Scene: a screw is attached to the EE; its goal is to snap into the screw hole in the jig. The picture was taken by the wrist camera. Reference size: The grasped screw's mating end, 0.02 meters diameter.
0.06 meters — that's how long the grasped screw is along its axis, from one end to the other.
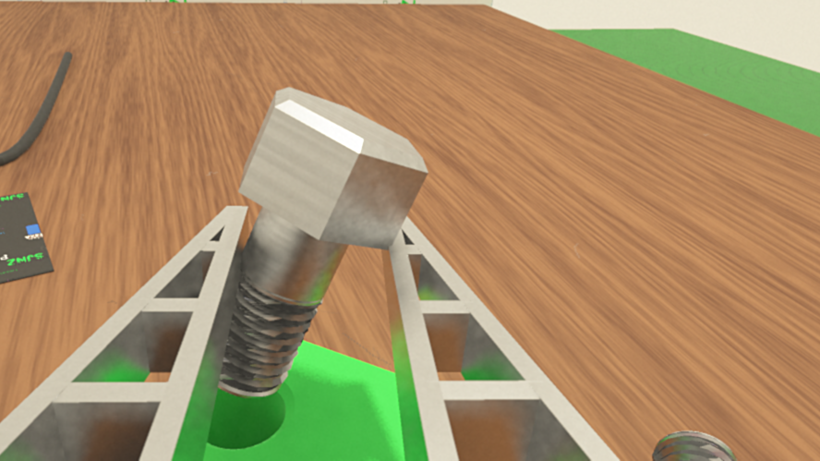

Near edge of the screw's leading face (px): [242, 397]
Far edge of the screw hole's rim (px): [238, 375]
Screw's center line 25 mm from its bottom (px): [284, 273]
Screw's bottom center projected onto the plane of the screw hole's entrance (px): [240, 406]

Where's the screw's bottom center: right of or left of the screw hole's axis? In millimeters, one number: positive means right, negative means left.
0
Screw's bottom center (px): [239, 370]
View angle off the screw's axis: 58 degrees
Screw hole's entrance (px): [239, 406]
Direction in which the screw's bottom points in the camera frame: [-0.43, 0.88, 0.22]

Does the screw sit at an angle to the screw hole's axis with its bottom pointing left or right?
Left

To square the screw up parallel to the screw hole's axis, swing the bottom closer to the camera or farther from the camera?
Farther

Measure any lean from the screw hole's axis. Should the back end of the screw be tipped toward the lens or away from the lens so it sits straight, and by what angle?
Toward the lens, 6°
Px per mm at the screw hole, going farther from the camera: 3.3
